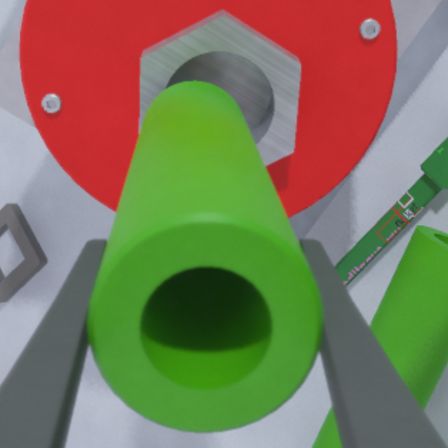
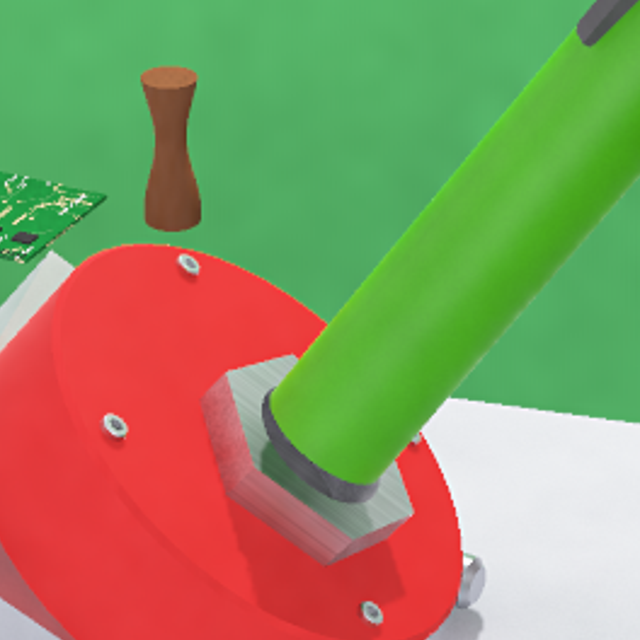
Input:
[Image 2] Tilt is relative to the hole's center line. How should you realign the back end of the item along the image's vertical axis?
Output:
Tilt it down
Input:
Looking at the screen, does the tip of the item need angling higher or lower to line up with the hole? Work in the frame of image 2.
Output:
Higher
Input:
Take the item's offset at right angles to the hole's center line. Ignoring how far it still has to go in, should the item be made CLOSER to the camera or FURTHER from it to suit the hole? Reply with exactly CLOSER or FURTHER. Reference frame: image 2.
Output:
FURTHER
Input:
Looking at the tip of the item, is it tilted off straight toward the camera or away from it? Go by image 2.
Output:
Toward
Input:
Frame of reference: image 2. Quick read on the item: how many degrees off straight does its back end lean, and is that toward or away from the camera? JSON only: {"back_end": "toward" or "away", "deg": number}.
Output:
{"back_end": "away", "deg": 6}
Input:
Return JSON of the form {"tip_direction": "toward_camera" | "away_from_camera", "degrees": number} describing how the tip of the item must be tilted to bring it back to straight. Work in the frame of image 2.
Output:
{"tip_direction": "away_from_camera", "degrees": 6}
